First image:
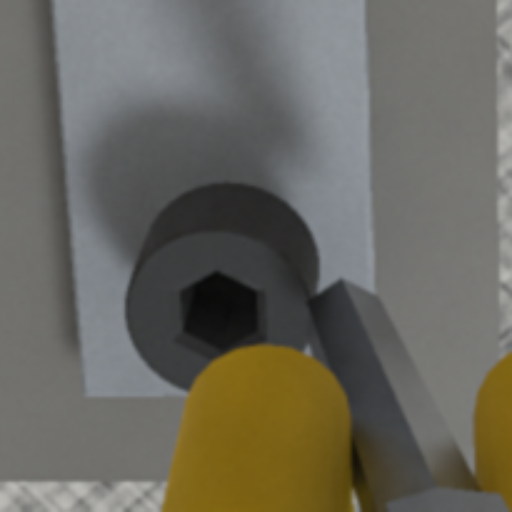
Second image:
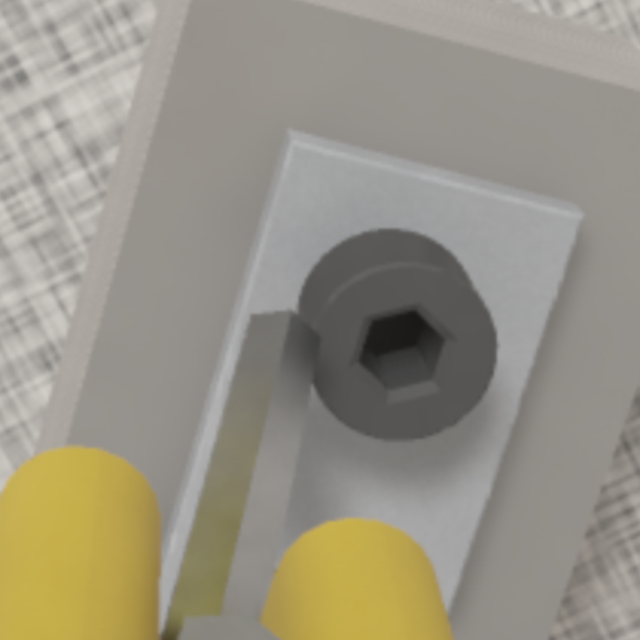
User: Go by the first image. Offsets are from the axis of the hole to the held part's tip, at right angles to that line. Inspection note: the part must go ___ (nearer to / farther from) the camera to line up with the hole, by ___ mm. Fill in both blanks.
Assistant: Farther from, 3.5 mm
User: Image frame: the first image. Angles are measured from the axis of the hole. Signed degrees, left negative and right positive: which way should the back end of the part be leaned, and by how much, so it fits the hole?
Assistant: -6°
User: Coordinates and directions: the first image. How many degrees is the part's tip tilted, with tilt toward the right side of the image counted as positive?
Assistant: -6°
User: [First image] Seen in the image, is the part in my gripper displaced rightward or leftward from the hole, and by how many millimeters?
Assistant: Rightward, 12.8 mm
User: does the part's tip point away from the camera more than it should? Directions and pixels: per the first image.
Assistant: yes
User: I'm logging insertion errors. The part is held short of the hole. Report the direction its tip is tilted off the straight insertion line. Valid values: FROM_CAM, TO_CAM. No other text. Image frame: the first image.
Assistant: FROM_CAM
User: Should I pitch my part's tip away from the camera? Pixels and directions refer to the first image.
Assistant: No.
